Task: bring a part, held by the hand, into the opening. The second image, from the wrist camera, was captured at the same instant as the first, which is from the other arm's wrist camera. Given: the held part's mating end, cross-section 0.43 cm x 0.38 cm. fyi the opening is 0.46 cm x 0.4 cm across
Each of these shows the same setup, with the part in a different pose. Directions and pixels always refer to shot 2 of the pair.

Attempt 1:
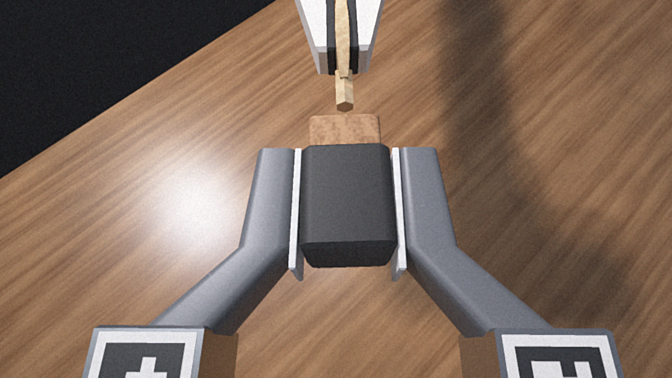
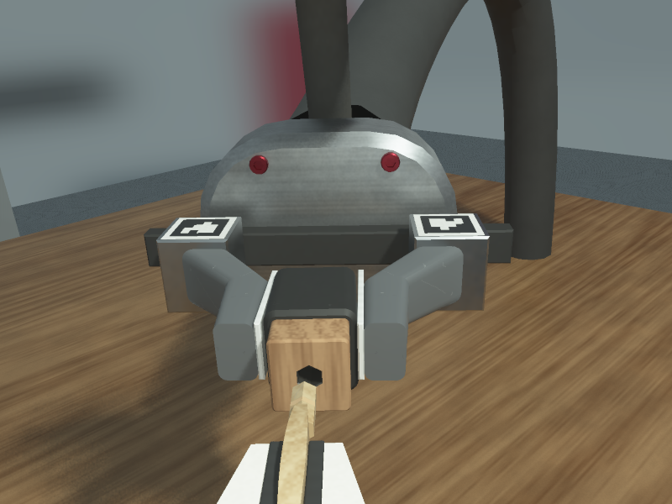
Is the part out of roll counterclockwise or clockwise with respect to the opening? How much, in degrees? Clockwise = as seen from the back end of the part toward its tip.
0°
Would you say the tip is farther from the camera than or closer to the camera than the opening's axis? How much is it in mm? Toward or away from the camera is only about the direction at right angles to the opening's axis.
1 mm closer

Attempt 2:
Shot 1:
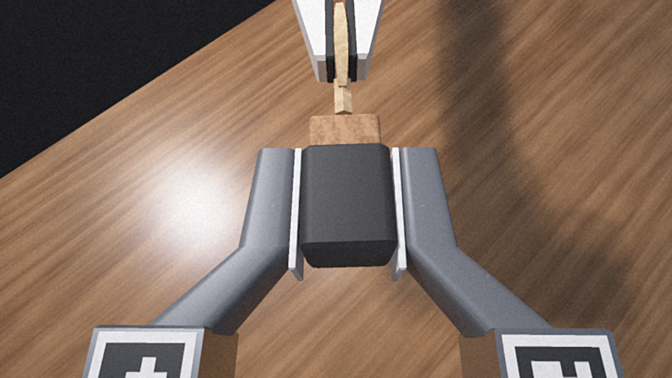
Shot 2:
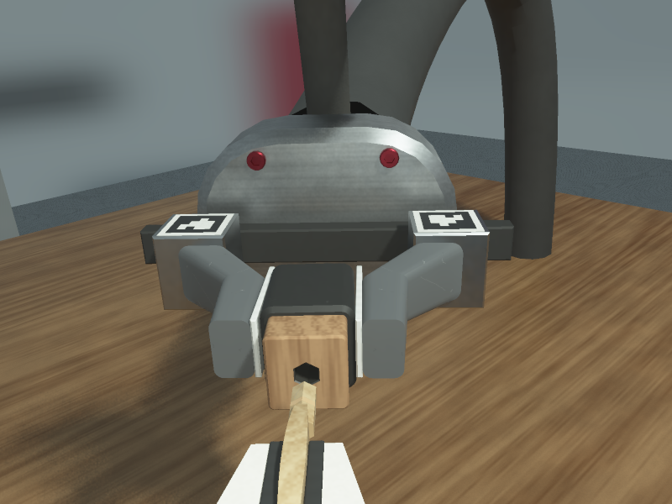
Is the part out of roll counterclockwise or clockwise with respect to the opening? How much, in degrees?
0°
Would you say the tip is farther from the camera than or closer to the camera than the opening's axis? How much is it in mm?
0 mm
